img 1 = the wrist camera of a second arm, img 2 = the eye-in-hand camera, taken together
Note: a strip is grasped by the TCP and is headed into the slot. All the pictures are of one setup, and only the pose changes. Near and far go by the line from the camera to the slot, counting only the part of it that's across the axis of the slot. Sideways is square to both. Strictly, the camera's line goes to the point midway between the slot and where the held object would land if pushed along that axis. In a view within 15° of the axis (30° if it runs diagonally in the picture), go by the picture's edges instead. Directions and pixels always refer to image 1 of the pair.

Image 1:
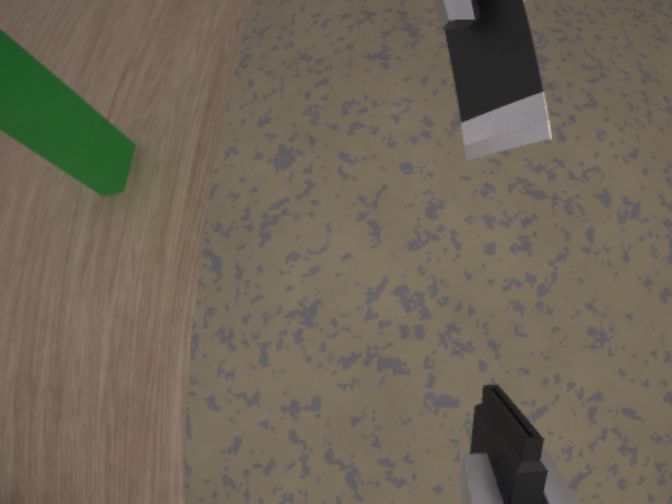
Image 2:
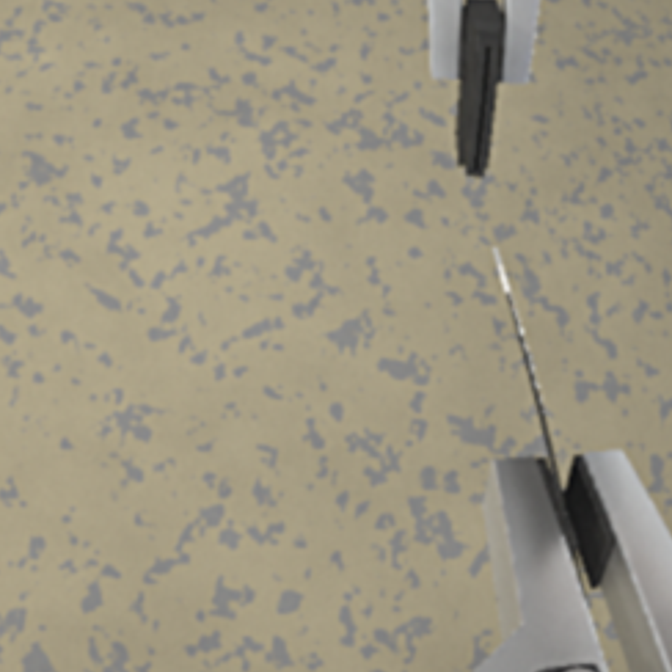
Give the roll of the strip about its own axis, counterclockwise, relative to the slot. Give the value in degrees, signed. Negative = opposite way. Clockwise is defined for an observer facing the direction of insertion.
22

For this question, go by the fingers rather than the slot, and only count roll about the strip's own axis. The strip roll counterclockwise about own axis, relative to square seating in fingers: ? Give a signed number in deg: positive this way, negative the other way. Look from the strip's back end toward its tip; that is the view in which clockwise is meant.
22

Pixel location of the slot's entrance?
[509, 408]

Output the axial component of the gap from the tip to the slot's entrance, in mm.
58.9

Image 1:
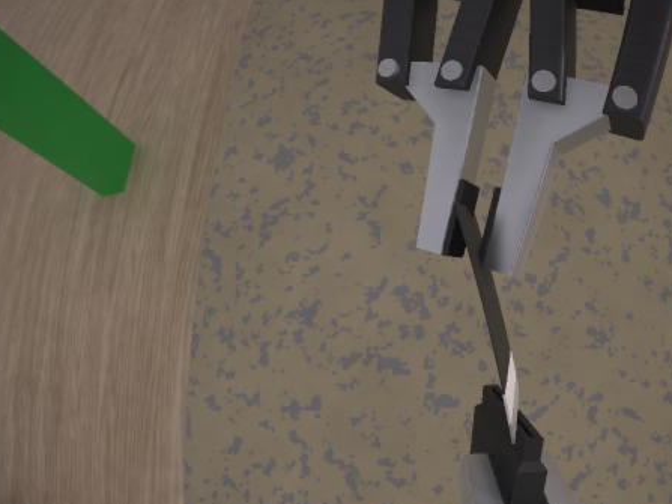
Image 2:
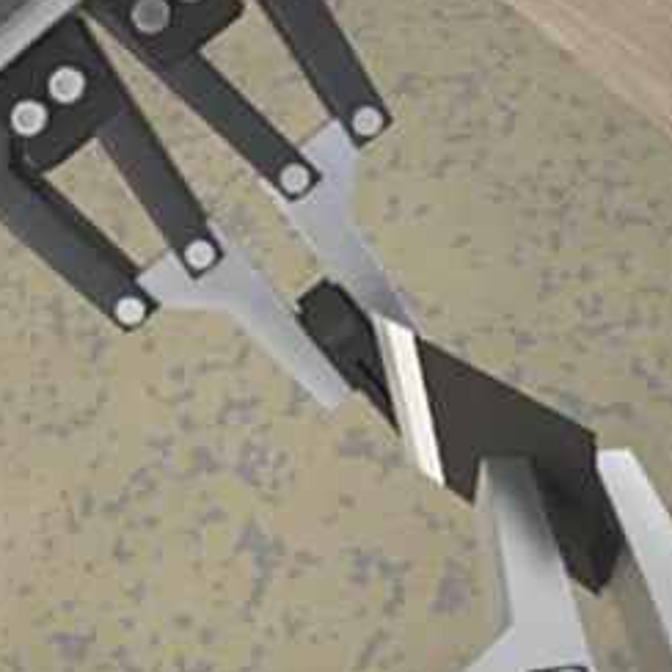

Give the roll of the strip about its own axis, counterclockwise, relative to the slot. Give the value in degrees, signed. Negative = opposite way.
-21

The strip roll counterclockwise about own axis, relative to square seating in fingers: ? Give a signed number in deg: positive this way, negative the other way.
16

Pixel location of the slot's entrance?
[509, 408]

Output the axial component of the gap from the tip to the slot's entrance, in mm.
2.3

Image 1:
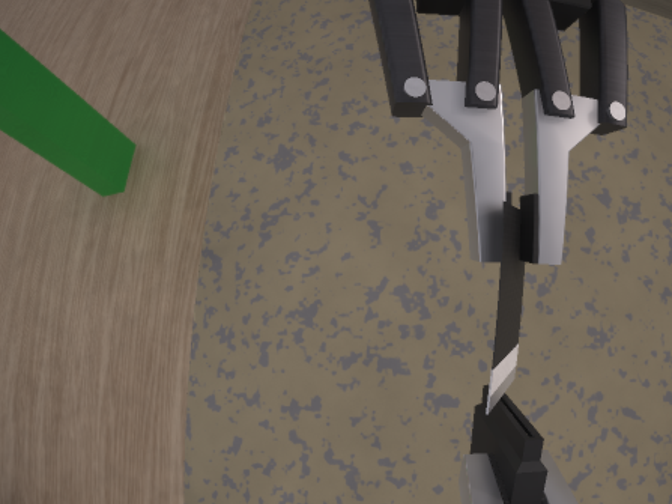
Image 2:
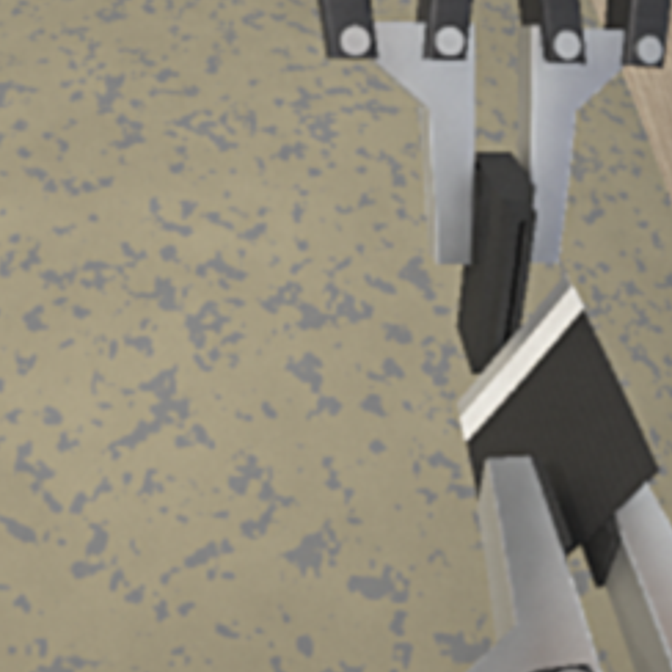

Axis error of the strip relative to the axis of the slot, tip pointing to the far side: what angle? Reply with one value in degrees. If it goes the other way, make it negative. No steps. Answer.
-1

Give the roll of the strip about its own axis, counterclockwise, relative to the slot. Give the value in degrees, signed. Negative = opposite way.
-31

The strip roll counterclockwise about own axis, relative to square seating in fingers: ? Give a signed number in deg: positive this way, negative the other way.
-31

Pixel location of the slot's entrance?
[509, 408]

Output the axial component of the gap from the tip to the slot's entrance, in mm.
1.2

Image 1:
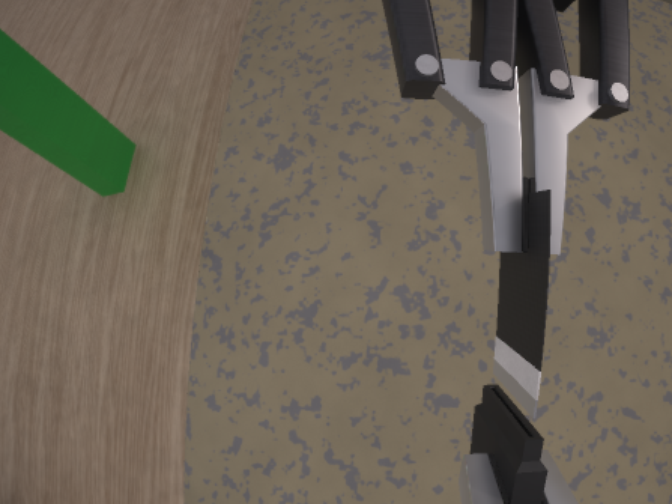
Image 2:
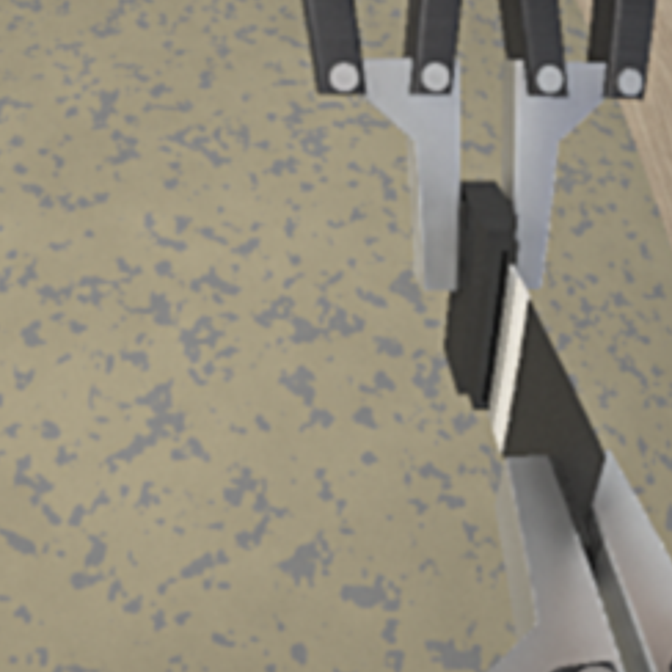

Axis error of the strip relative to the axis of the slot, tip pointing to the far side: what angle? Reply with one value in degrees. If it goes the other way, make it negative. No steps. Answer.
0

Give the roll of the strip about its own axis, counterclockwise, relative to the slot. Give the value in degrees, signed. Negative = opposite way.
0

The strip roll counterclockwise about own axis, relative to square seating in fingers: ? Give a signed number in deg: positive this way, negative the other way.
0

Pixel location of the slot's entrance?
[509, 408]

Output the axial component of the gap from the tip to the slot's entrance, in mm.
3.8

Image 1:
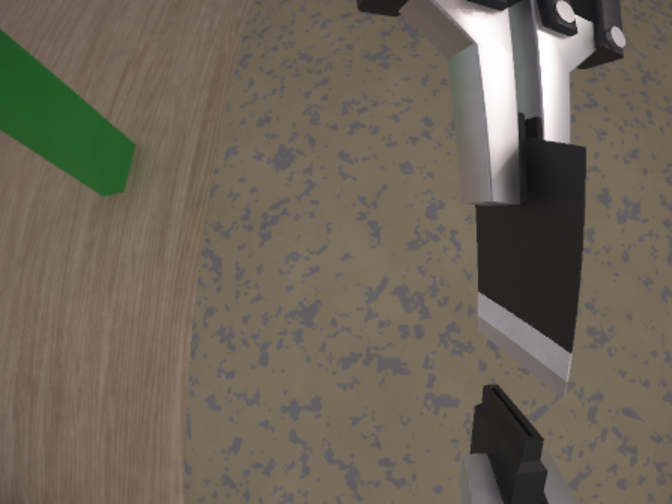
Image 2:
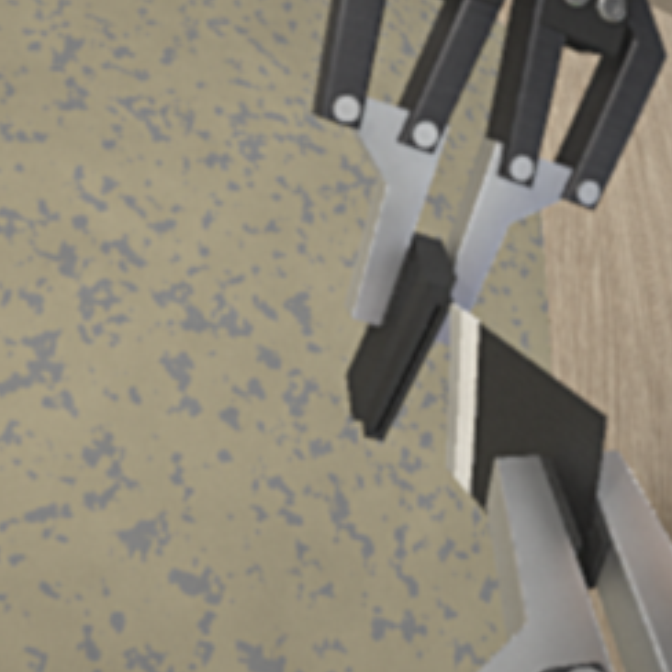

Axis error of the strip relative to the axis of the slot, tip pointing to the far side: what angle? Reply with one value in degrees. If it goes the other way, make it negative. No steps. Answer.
18

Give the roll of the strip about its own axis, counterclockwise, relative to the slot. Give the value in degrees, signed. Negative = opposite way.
19

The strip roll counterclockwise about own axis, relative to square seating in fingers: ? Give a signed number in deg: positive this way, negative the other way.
1

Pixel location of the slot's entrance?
[509, 408]

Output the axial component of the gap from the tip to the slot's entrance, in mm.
14.0

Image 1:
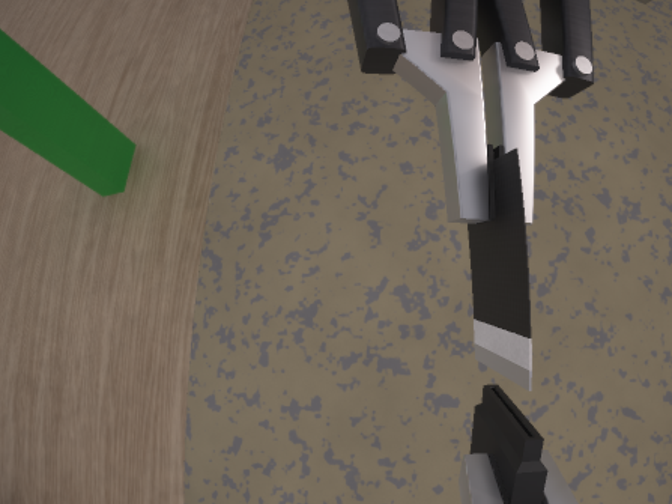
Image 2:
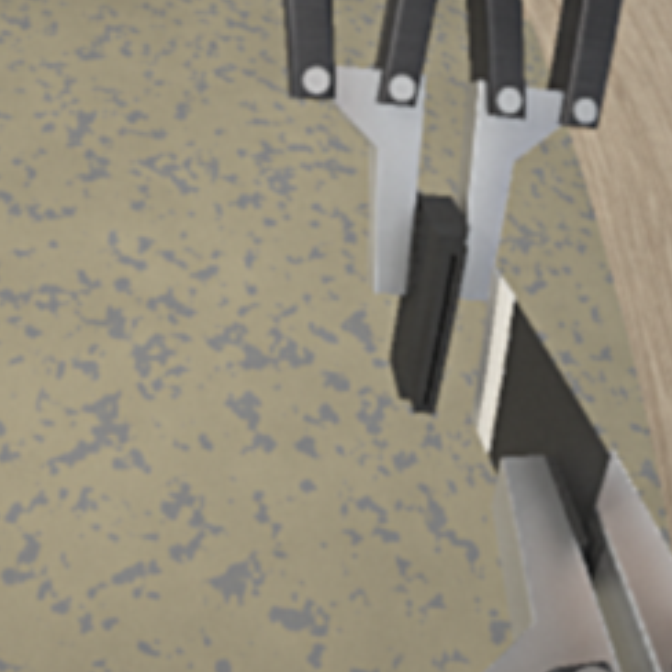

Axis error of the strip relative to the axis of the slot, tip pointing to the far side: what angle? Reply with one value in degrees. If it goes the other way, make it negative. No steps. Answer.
-2

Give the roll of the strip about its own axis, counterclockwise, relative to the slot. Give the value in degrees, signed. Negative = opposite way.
6

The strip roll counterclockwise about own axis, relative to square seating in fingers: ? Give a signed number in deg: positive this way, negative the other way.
0

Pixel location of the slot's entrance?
[509, 408]

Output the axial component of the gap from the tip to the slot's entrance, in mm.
10.0
